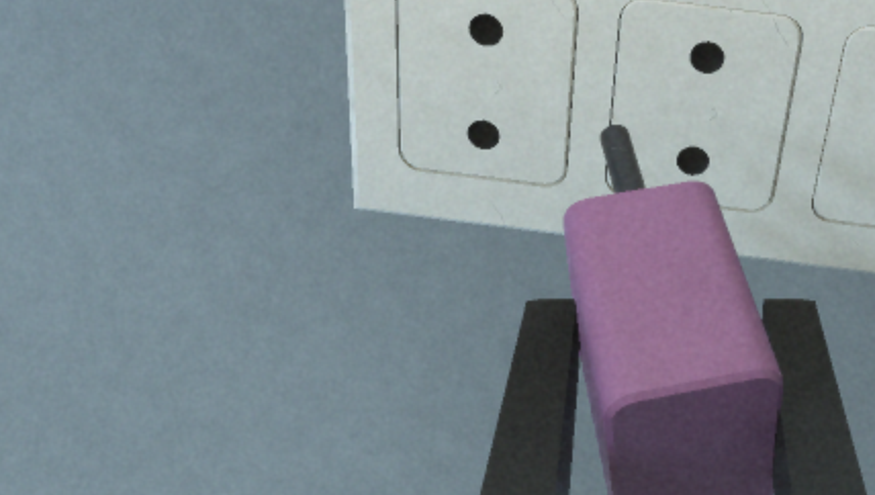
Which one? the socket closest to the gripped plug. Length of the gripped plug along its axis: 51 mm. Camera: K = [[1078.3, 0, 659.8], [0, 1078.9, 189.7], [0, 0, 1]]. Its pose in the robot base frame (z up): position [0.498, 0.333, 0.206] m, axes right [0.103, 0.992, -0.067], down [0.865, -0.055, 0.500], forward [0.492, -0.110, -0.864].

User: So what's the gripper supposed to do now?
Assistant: Swing the gripped plug's back end 18 deg to the left and 11 deg toward the viewer, pivoting on its tip. Twist it 8 deg clockwise, as seen from its back end. Move the gripped plug 11.3 mm to the right and 4.6 mm toward the viewer. Then push it straight in.

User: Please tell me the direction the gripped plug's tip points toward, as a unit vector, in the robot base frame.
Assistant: [-0.25, -0.25, -0.93]

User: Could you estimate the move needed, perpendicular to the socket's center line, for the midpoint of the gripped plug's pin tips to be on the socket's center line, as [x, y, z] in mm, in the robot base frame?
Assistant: [-1.9, 12.0, 0.0]

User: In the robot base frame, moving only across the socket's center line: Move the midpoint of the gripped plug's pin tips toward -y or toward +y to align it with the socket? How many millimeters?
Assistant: +y, 12.0 mm

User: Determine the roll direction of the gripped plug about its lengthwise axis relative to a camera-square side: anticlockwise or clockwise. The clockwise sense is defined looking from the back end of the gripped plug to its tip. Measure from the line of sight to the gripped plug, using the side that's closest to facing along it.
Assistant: Clockwise

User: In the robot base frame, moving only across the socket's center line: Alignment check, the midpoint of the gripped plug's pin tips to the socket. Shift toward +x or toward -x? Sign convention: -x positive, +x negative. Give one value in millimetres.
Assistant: 1.9

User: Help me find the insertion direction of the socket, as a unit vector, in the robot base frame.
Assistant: [0.00, 0.00, -1.00]
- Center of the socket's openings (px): (699, 110)
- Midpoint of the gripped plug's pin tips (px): (617, 181)
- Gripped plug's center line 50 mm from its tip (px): (694, 462)
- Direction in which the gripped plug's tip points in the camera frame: [-0.21, -0.67, 0.71]
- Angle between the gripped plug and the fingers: 15 deg
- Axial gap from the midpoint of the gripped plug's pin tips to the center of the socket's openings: 19.0 mm
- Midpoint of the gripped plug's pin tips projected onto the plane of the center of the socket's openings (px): (628, 125)
